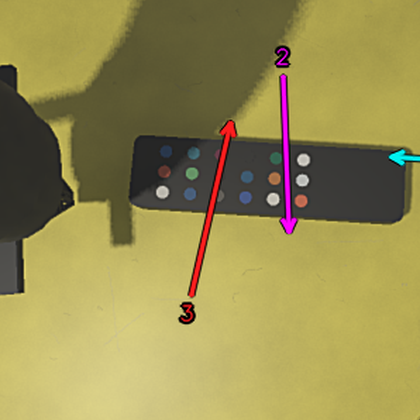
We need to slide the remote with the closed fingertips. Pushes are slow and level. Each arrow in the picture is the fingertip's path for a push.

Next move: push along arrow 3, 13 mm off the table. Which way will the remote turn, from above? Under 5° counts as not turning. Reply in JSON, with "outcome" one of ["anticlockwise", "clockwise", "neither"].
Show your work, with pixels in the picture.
The push goes from (191, 294) to (230, 123).
In the picture, it goes mostly up.
The center of mass is at (268, 180).
The push's line passes left of the center of mass.
Pushing up, left of the center of mass, turns it clockwise.
Answer: {"outcome": "clockwise"}
